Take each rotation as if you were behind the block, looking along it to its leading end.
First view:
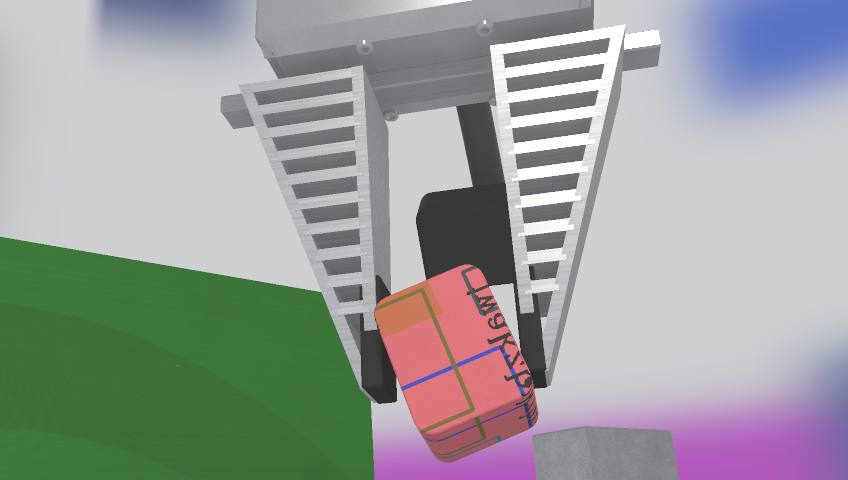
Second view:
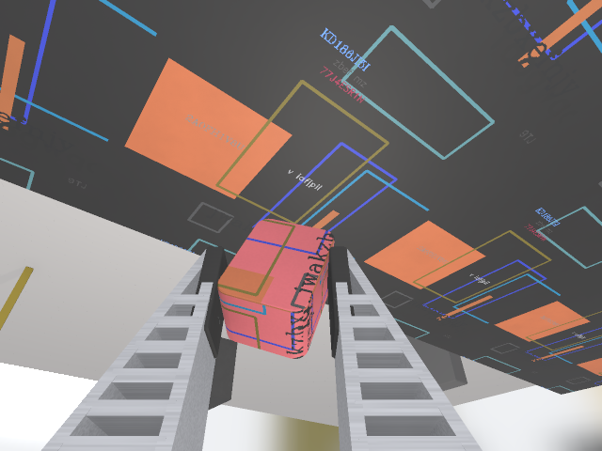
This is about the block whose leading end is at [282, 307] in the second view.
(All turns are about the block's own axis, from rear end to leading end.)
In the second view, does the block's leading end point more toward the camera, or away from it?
Away

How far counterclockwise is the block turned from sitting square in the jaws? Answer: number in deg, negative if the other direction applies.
-18.4

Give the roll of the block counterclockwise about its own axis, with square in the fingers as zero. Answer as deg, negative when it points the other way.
-18.4

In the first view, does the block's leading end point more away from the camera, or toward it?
Toward
